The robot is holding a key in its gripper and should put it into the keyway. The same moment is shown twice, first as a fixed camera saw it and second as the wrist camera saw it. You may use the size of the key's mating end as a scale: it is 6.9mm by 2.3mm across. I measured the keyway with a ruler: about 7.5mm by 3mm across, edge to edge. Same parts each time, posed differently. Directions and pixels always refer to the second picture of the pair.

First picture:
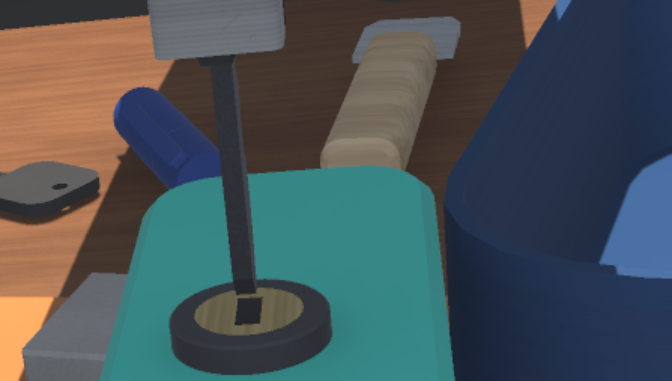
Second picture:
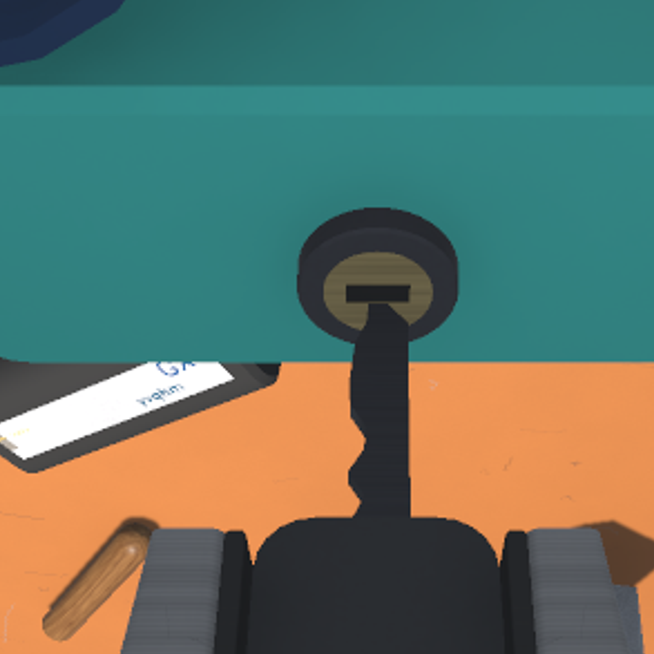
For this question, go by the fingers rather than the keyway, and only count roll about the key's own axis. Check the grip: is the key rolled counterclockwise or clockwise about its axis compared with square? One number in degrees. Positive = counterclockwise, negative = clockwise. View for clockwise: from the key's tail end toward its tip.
0
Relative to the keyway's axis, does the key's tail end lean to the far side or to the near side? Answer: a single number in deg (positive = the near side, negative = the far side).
0
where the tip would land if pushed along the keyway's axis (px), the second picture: (377, 293)
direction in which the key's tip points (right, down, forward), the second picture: [0.00, -0.86, 0.51]
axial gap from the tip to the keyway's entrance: 3 mm

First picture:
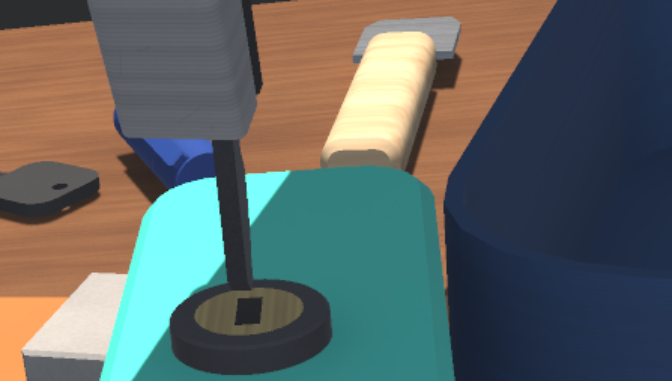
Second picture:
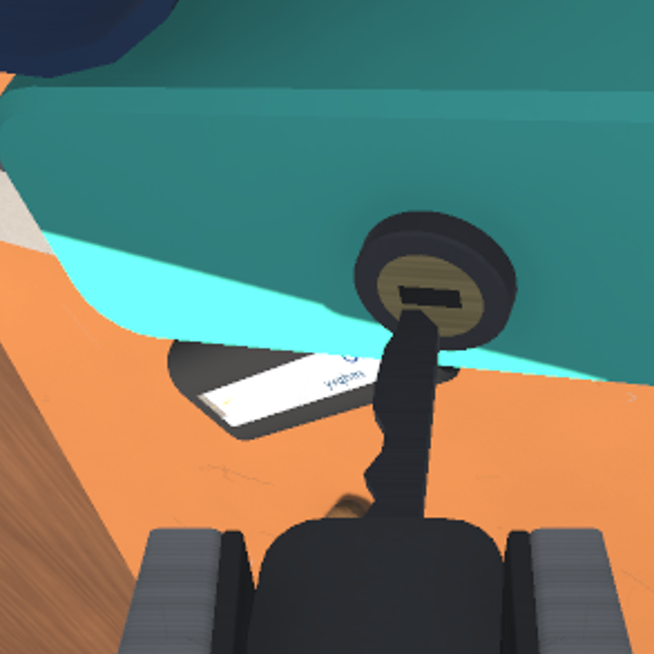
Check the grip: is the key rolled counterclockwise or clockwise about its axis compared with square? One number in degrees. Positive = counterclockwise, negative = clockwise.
8
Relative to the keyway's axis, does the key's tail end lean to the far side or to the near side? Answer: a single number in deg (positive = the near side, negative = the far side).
6
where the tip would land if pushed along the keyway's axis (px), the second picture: (418, 299)
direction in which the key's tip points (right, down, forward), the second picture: [0.10, -0.85, 0.52]
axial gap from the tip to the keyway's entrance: 3 mm

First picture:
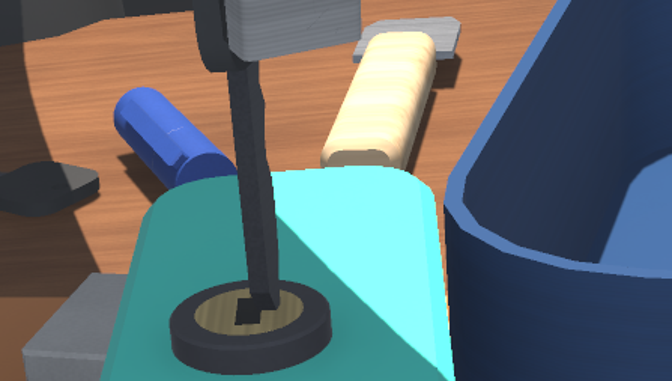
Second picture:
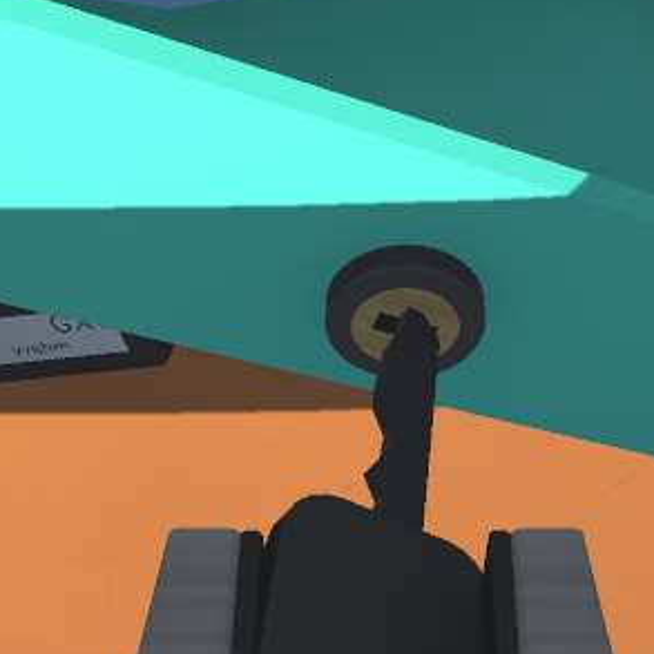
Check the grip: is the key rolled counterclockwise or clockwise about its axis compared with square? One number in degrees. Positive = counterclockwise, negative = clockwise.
-31
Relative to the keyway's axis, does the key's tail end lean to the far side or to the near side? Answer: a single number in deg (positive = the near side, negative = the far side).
1
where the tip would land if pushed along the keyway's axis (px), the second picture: (411, 314)
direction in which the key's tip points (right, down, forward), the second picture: [0.09, -0.85, 0.52]
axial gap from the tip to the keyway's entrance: 0 mm

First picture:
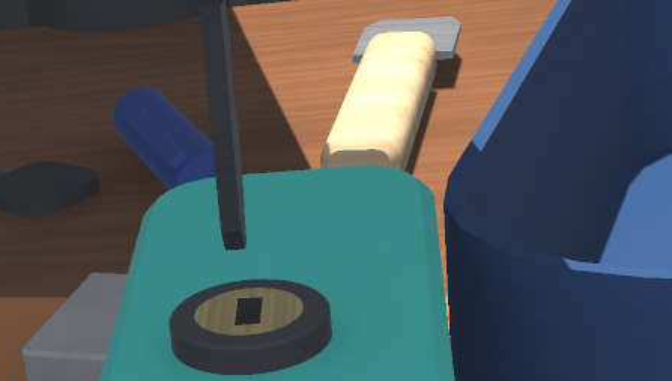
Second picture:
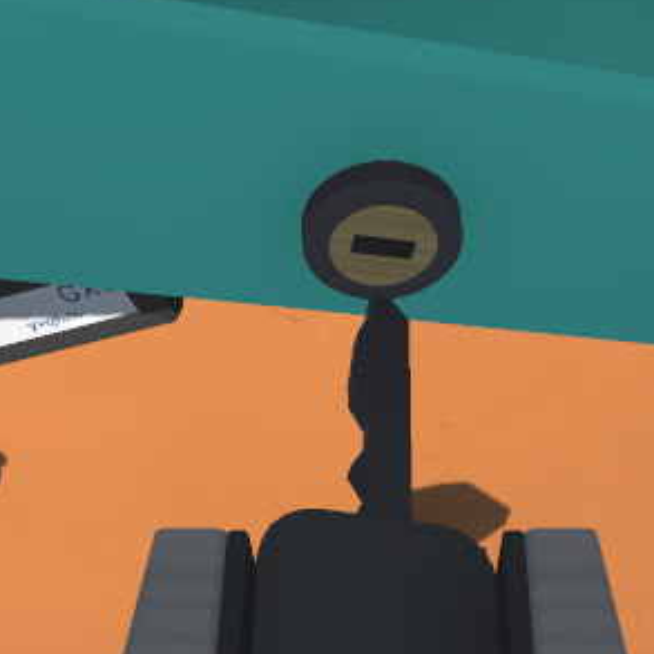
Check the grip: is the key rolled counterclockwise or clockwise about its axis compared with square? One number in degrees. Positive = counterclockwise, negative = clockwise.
-14
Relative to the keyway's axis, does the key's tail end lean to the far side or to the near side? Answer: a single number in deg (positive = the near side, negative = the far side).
1
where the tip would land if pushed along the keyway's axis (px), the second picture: (373, 250)
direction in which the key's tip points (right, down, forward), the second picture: [0.00, -0.88, 0.47]
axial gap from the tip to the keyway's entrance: 8 mm

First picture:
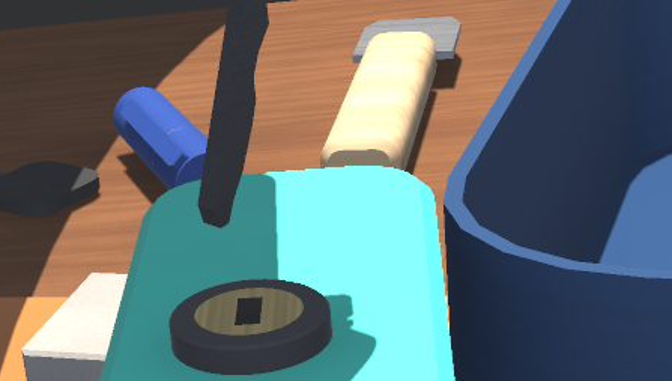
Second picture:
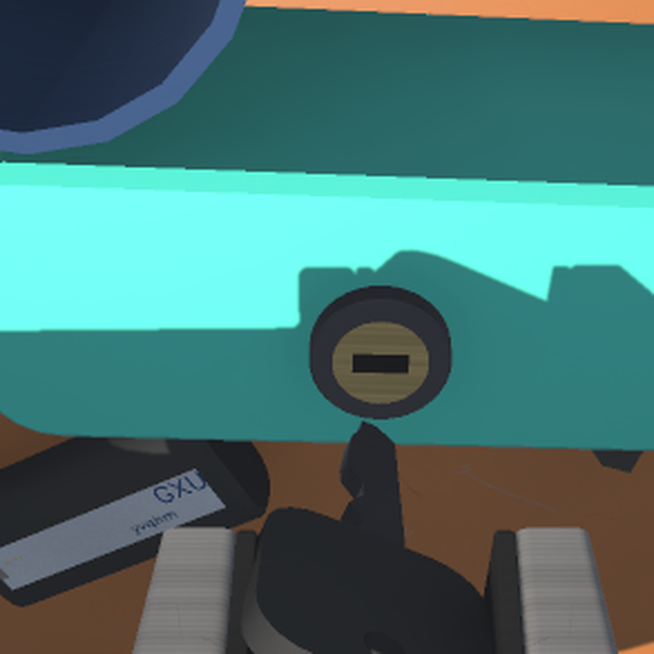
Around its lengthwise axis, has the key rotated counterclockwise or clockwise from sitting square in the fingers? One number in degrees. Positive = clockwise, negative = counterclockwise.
26
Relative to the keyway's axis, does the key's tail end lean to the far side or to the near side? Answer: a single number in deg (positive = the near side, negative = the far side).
14
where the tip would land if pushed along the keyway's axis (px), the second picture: (365, 381)
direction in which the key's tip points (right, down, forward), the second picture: [-0.04, -0.52, 0.85]
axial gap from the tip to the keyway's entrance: 11 mm

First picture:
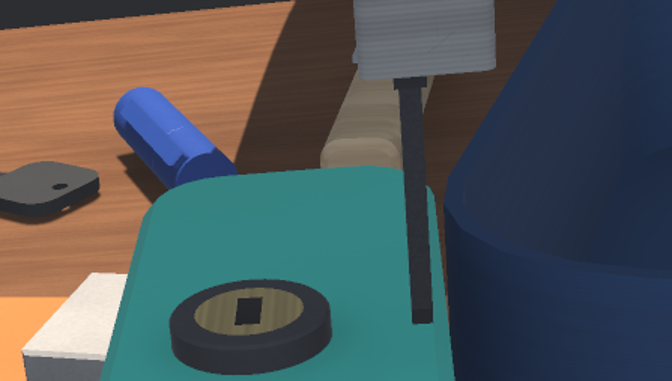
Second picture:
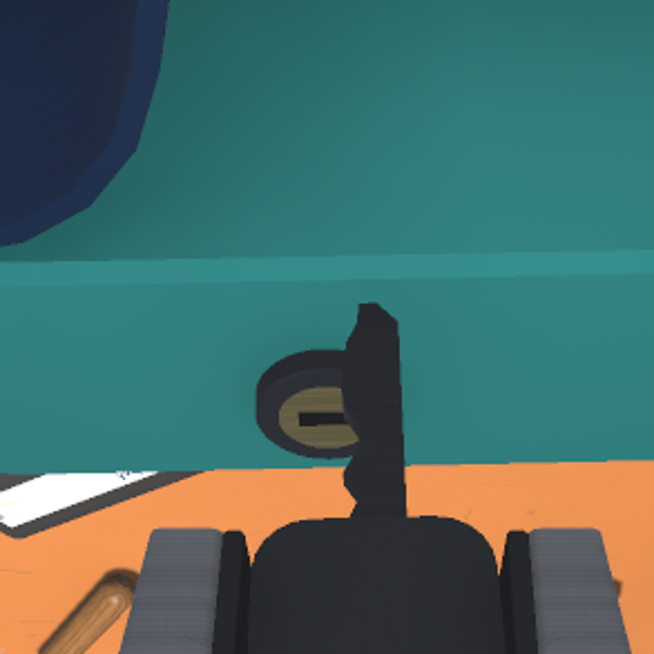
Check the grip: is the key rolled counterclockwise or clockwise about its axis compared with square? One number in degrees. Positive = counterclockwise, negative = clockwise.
0
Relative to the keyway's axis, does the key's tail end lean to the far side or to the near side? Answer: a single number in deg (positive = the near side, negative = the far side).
0
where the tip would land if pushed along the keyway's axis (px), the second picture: (367, 309)
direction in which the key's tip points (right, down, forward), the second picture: [-0.03, -0.86, 0.51]
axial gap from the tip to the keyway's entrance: 0 mm
